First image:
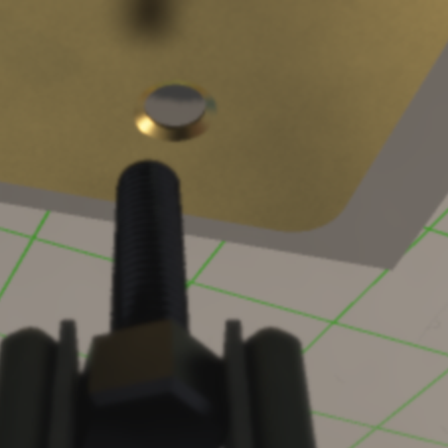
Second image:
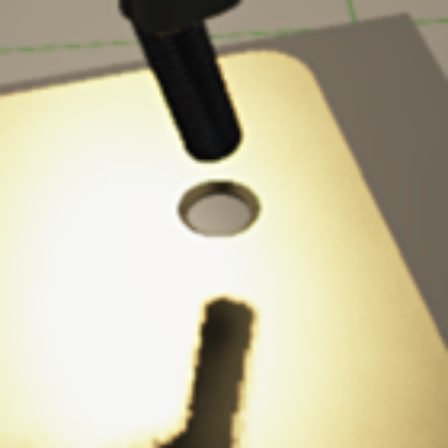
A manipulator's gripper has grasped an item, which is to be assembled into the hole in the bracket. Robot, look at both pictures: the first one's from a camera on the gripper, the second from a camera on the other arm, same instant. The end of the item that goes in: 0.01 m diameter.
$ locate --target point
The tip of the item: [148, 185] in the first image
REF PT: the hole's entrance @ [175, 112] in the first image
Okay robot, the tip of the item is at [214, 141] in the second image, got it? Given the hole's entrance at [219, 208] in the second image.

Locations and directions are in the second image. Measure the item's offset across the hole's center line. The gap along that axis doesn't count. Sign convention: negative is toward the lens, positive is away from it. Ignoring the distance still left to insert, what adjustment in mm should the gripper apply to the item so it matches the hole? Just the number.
5.5

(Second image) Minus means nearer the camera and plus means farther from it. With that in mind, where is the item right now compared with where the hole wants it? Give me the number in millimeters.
-5.5 mm

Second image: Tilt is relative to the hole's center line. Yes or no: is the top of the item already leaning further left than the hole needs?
yes

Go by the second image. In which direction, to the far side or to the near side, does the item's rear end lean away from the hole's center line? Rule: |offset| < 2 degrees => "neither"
near side

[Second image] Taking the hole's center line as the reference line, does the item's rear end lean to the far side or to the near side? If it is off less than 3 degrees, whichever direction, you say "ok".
near side
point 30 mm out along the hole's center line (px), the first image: [179, 250]
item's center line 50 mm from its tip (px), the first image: [151, 444]
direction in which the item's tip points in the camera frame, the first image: [-0.01, -0.47, 0.88]
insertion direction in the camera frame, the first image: [0.00, -0.68, 0.74]
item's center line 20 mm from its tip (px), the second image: [179, 52]
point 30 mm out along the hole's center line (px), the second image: [214, 66]
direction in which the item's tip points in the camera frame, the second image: [0.20, 0.59, 0.78]
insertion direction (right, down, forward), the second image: [-0.02, 0.70, 0.71]
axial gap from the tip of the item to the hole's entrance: 19.8 mm
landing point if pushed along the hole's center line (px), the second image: [217, 231]
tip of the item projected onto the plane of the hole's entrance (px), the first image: [148, 99]
